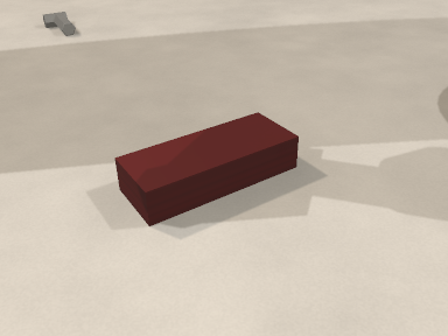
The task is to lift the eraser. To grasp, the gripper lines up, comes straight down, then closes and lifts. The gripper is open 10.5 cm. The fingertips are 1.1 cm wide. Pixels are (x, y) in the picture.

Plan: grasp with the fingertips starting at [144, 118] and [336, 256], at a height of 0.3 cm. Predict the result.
It's held firmly, and lifts cleanly.
